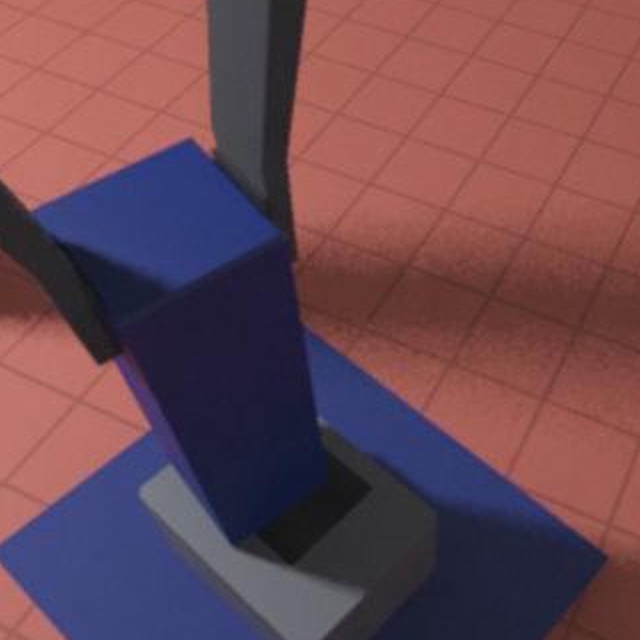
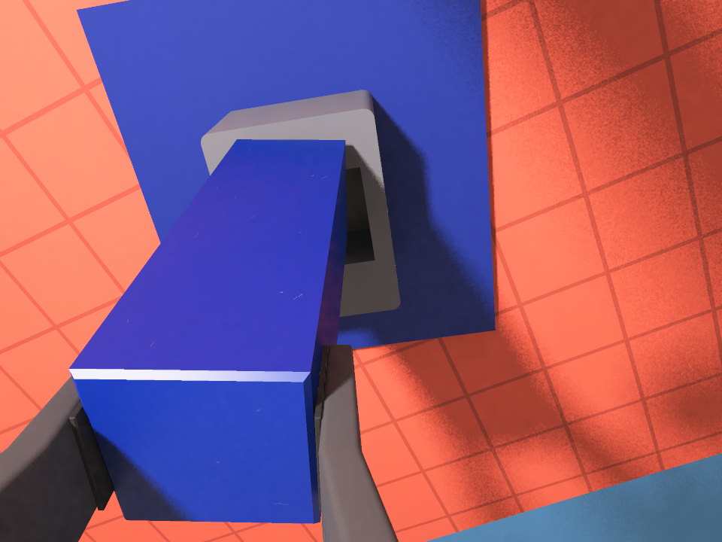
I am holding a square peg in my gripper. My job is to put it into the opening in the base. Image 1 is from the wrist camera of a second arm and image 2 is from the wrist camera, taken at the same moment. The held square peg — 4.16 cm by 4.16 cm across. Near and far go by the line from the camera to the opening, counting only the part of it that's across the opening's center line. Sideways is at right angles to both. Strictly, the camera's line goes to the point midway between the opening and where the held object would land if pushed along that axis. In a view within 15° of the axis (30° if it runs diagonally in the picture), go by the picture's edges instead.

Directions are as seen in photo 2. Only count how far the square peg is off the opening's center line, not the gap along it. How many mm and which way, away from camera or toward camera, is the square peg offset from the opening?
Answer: 12.3 mm toward the camera.
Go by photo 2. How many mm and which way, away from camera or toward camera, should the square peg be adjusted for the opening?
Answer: 12.3 mm away from the camera.
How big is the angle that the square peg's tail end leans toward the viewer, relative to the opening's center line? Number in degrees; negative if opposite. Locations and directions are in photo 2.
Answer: -4
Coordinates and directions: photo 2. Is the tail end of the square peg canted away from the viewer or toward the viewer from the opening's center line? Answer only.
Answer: away
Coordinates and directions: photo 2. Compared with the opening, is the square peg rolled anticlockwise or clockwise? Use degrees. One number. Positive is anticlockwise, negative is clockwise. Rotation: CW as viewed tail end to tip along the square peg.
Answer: -9
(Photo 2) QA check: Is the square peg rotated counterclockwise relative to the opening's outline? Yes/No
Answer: No
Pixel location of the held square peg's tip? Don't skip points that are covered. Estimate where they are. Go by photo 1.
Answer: [250, 474]
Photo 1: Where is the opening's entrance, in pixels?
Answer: [294, 492]
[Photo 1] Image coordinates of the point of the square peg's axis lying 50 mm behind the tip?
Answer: [225, 406]
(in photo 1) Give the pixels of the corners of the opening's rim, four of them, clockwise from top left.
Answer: [212, 495], [297, 424], [374, 488], [290, 567]
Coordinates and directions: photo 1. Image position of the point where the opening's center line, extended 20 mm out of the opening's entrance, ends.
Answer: [287, 465]
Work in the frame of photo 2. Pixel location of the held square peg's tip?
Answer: [294, 189]
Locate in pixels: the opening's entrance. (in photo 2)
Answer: [318, 223]
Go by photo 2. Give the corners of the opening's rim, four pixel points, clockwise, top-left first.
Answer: [257, 182], [360, 167], [375, 260], [280, 273]
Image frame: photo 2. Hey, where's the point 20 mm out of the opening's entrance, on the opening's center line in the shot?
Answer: [314, 242]
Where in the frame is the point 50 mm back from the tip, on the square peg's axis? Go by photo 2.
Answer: [275, 248]
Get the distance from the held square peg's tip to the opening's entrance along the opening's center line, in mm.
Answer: 1.8 mm
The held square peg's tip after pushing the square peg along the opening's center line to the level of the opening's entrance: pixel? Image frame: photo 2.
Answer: [295, 188]
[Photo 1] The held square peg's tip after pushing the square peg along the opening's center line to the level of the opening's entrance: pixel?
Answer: [251, 476]
